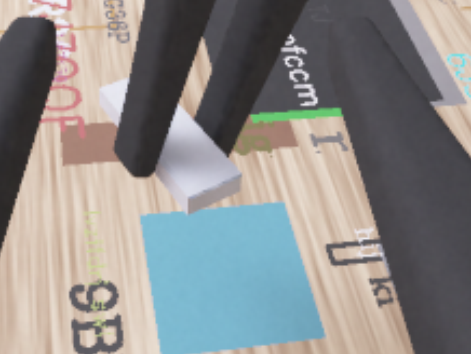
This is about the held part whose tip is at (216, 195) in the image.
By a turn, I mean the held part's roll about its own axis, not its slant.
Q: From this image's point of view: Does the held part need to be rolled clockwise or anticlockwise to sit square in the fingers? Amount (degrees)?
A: clockwise, 20.5 deg
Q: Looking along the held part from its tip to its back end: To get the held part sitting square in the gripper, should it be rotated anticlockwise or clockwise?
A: clockwise
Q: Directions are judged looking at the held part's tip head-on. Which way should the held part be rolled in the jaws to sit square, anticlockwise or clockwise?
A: clockwise
